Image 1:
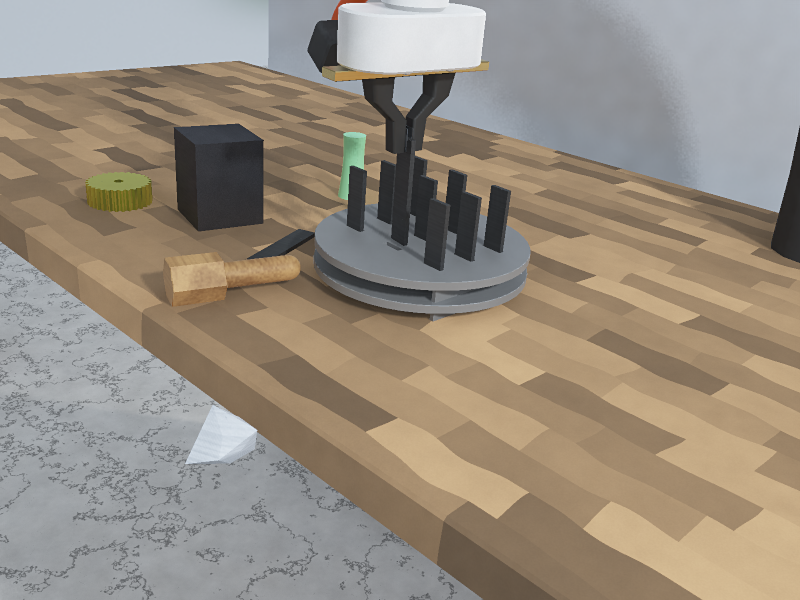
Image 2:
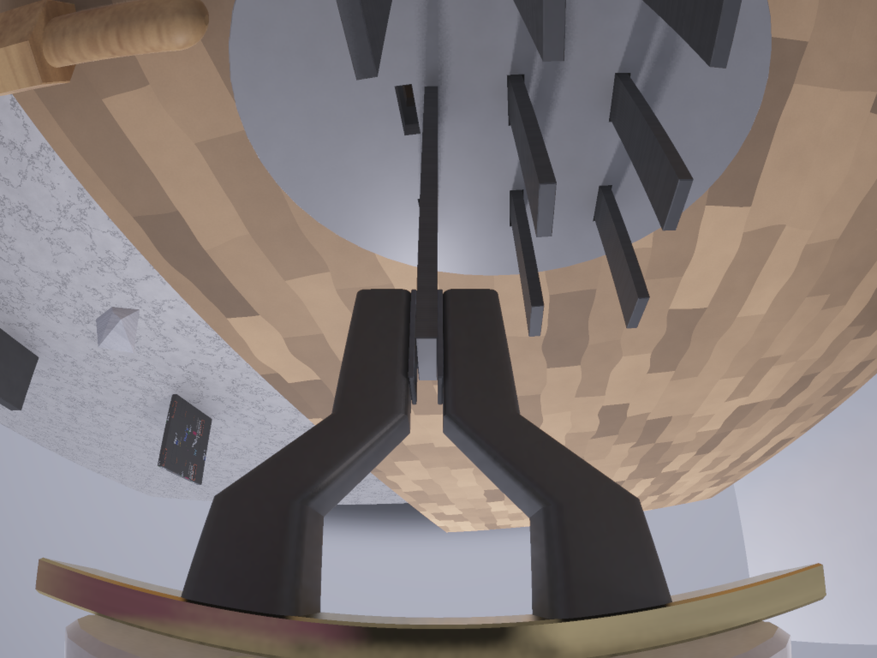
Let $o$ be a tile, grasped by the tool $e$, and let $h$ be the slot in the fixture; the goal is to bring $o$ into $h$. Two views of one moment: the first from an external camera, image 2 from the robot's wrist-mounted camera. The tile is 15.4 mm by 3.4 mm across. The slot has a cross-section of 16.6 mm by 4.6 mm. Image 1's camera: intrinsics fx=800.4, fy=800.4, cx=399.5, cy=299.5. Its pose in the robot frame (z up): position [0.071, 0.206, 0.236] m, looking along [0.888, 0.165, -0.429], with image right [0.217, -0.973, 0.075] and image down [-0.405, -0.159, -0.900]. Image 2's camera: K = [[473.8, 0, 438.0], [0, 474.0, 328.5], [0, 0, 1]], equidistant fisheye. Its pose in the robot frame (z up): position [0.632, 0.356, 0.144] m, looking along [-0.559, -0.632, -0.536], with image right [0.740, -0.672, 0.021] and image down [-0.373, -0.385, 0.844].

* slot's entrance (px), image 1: [392, 246]
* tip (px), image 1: [399, 241]
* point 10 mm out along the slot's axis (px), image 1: [393, 232]
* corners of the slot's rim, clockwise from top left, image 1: [382, 242], [387, 241], [402, 249], [397, 250]
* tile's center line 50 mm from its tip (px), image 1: [404, 173]
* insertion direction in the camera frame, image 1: [-0.07, 0.90, 0.43]
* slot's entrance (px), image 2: [407, 110]
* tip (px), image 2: [431, 110]
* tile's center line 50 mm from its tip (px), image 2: [428, 248]
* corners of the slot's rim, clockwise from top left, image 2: [394, 86], [411, 83], [420, 133], [404, 135]
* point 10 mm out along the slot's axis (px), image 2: [406, 130]
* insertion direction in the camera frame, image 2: [-0.02, -0.84, 0.54]
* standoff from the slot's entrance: 2 mm
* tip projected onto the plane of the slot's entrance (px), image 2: [431, 106]
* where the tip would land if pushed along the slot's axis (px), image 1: [399, 244]
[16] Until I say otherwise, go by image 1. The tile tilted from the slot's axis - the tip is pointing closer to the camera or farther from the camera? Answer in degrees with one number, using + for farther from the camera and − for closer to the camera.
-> +2
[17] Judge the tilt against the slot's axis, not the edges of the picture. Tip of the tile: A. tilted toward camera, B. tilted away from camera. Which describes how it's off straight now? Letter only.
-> B
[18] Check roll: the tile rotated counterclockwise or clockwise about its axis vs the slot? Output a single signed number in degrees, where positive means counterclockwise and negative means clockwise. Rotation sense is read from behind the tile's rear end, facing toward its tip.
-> -7
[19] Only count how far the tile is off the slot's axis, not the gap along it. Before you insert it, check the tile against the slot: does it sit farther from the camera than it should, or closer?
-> Farther
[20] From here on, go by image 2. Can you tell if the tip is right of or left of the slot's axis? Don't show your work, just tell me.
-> right
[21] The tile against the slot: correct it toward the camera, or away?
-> away
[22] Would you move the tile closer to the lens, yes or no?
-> No
